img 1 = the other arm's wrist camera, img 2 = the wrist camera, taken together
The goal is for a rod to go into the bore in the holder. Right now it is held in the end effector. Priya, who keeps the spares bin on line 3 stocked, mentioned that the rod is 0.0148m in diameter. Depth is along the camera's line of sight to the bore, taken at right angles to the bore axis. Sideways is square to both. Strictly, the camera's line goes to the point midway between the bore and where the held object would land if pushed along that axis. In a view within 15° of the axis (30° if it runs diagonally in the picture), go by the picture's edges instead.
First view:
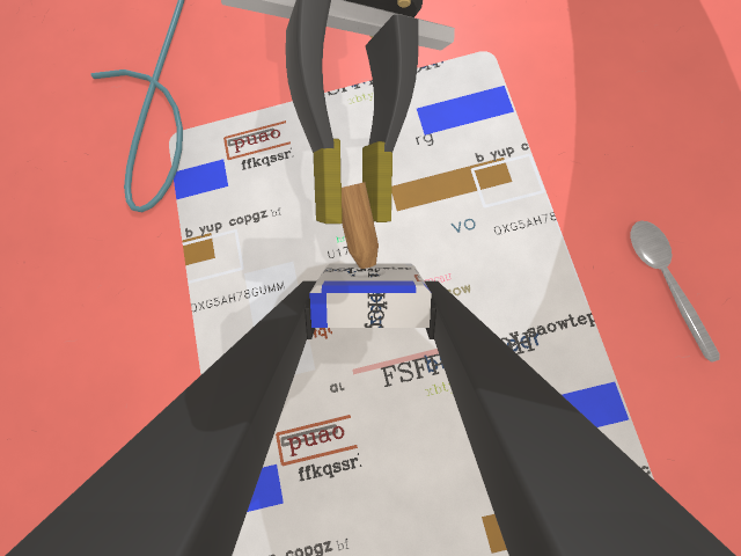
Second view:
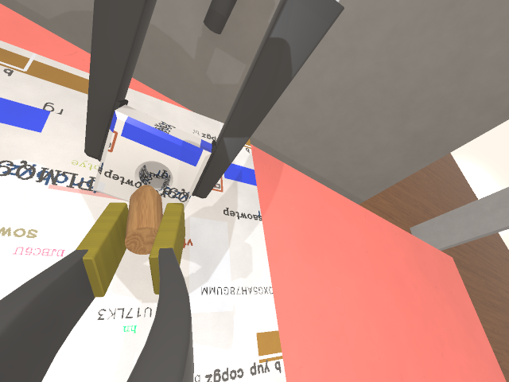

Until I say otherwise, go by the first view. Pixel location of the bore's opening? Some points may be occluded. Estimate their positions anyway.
[365, 272]
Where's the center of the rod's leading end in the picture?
[367, 265]
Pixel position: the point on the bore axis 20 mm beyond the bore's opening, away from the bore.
[365, 228]
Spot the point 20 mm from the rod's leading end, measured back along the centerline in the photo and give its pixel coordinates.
[358, 225]
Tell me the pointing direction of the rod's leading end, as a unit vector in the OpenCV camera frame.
[0.22, 0.93, 0.29]
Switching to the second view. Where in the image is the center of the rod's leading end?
[146, 191]
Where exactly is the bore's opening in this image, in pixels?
[154, 178]
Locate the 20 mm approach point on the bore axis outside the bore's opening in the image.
[144, 197]
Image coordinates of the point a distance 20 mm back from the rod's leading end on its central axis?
[145, 214]
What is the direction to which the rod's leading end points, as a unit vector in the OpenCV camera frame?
[-0.33, -0.52, 0.79]
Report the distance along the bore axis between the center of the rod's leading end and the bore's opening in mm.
1 mm
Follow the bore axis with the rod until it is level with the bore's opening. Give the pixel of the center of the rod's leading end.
[146, 190]
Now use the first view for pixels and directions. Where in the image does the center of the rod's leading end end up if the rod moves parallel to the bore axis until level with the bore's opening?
[367, 267]
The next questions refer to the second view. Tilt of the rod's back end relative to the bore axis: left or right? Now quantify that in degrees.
12.4 deg right
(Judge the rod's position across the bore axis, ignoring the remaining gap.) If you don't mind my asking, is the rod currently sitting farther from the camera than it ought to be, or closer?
farther
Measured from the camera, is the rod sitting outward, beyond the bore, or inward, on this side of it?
Outward
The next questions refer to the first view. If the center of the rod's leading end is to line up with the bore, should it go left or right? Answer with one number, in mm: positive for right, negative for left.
-1
